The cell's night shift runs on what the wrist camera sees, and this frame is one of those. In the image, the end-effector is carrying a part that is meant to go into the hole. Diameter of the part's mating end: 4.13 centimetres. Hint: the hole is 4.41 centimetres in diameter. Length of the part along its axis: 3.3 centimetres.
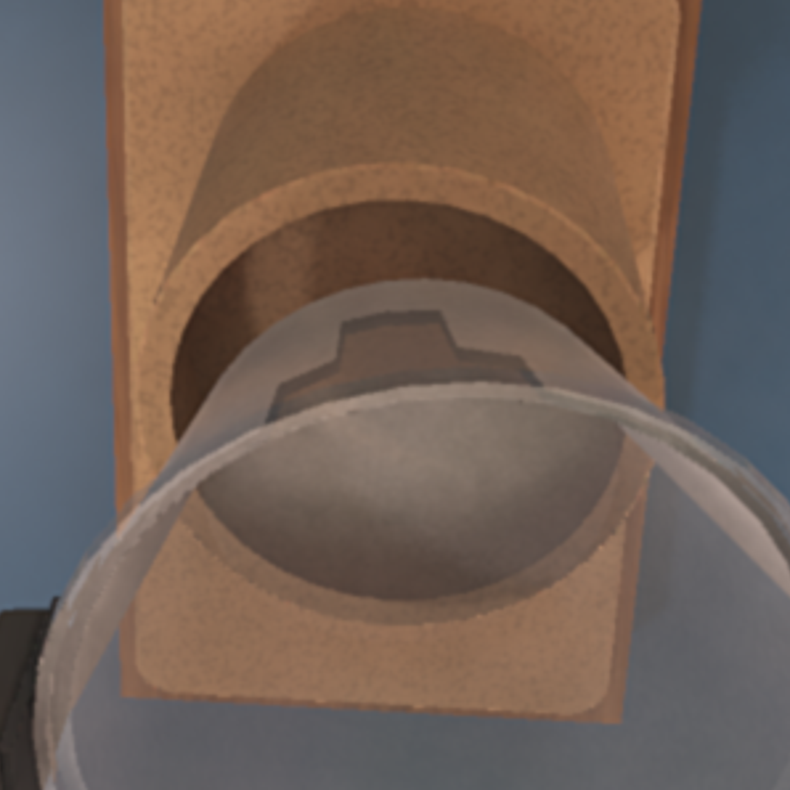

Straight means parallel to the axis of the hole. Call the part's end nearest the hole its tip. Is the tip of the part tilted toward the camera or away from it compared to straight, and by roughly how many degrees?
Toward the camera, 3°

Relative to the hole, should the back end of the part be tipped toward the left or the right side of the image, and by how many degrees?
Toward the left side, 6 degrees

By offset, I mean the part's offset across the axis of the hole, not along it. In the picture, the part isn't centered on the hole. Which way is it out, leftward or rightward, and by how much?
Rightward, 1 mm

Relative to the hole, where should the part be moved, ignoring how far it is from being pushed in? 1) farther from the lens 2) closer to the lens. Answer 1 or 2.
2

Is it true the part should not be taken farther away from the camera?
Yes
